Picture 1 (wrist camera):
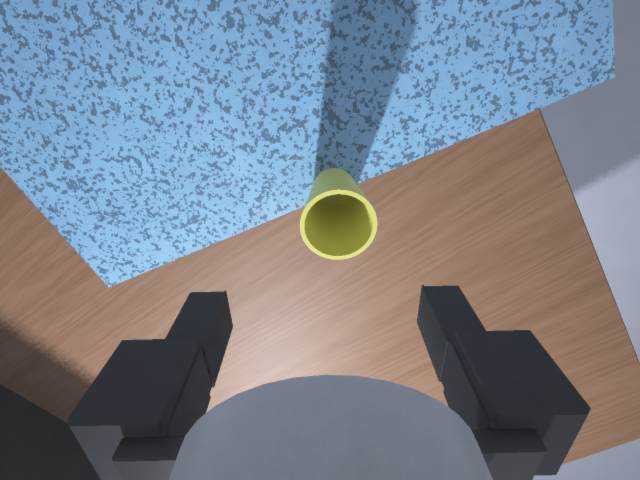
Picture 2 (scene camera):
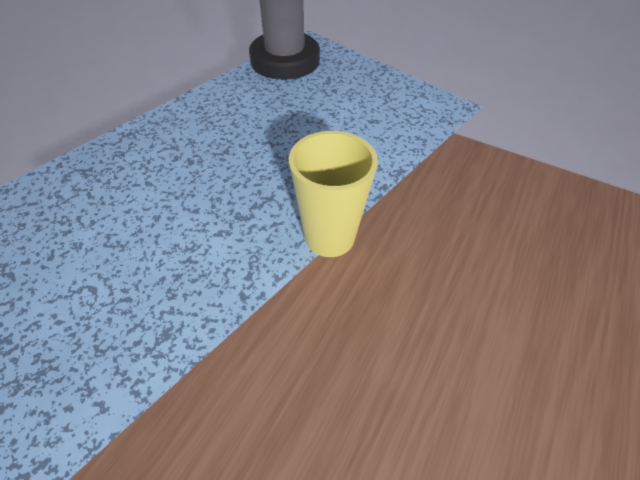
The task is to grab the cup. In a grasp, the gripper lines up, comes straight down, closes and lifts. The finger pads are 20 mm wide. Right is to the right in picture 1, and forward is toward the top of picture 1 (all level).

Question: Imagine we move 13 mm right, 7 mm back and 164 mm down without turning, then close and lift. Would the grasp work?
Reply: Yes

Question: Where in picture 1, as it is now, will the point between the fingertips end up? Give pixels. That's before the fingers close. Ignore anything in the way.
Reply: (335, 190)
